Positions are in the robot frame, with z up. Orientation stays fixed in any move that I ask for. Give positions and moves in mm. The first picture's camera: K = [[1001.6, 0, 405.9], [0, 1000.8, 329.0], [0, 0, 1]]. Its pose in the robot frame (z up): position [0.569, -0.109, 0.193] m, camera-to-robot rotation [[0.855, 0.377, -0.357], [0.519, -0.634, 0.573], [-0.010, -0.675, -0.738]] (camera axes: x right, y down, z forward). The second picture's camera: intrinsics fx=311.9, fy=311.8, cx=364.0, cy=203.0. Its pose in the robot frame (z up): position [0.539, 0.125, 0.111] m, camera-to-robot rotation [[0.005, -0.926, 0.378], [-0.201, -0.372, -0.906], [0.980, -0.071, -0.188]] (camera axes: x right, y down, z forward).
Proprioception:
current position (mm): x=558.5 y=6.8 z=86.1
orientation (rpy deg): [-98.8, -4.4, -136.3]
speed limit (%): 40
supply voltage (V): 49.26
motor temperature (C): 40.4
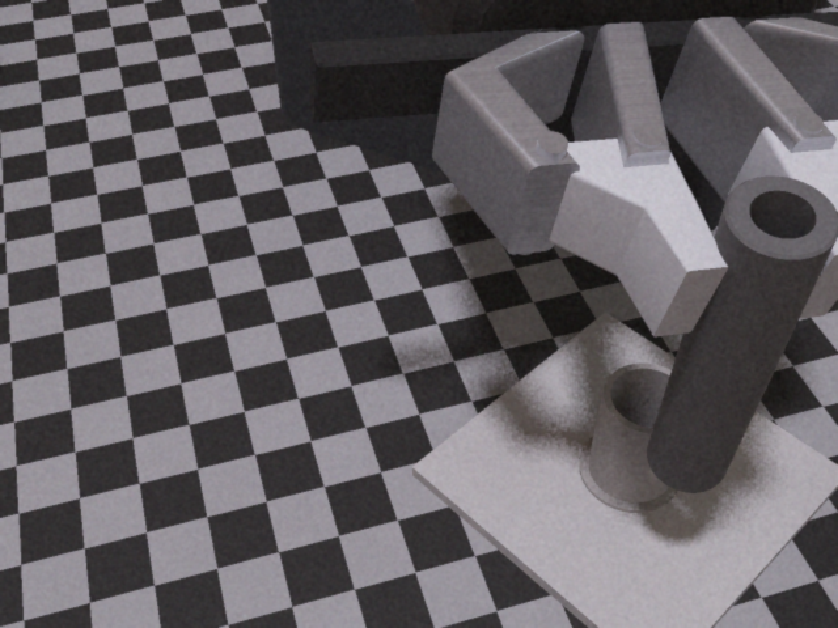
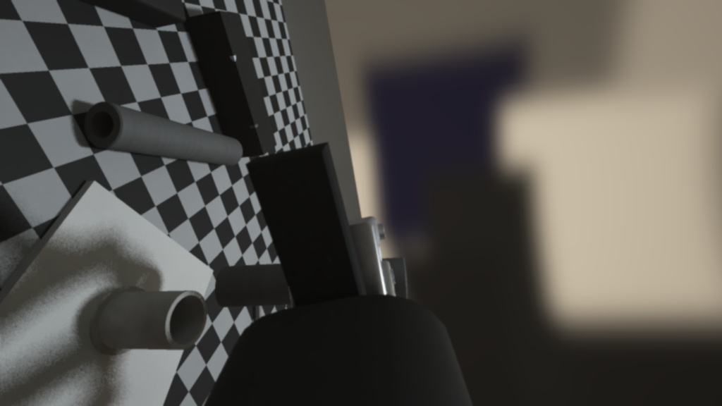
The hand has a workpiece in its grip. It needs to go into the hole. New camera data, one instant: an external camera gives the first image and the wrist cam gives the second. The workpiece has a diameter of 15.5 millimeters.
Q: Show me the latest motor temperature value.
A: 40.4 C
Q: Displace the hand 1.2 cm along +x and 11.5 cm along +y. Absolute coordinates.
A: x=570.5 y=121.8 z=86.1
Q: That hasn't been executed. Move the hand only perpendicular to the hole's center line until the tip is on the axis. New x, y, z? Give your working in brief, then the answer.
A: Now at x=558.5 y=6.8 z=86.1
Move by x=-12.4 y=12.7 z=0.0
x: 558.5 - 12.4 = 546.1
y: 6.8 + 12.7 = 19.5
z: 86.1 + 0.0 = 86.1
Answer: x=546.1 y=19.5 z=86.1
